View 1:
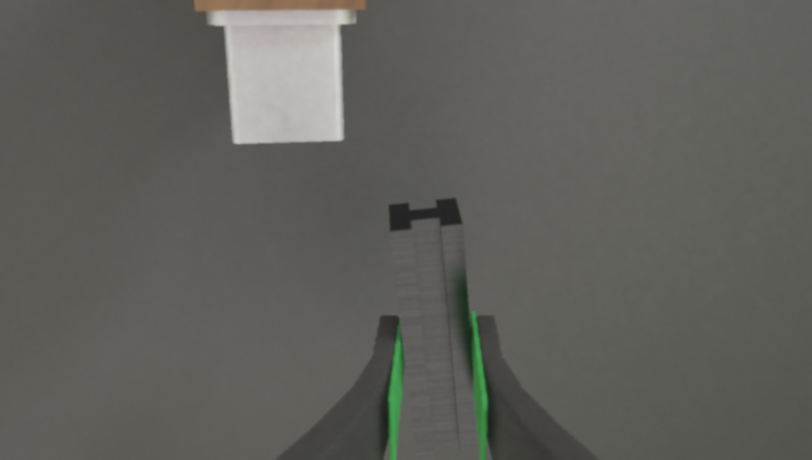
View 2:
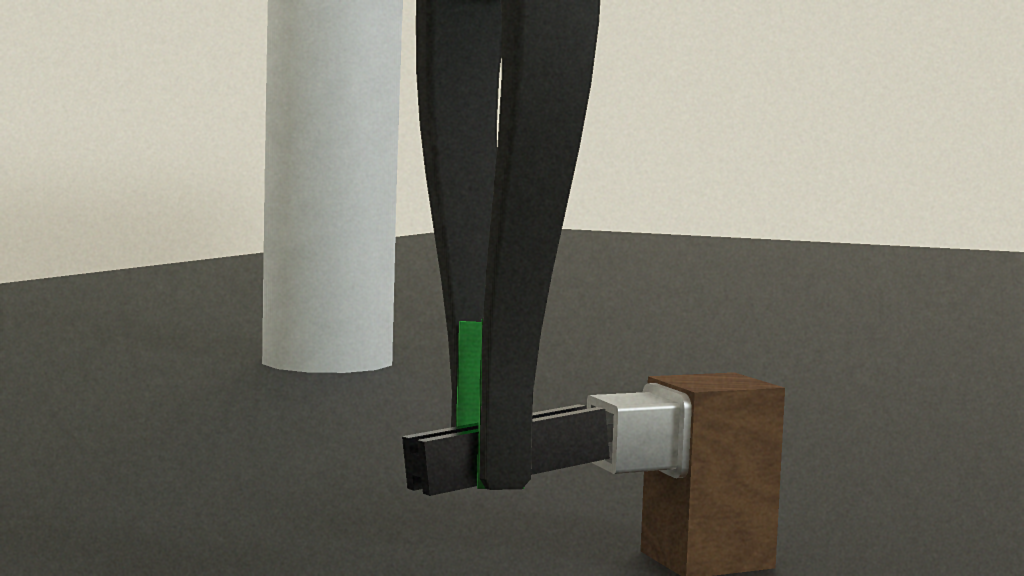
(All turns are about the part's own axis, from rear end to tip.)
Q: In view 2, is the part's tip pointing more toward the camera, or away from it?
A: Away
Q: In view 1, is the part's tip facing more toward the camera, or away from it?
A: Toward
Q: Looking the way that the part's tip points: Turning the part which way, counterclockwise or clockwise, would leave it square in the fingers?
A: Counterclockwise
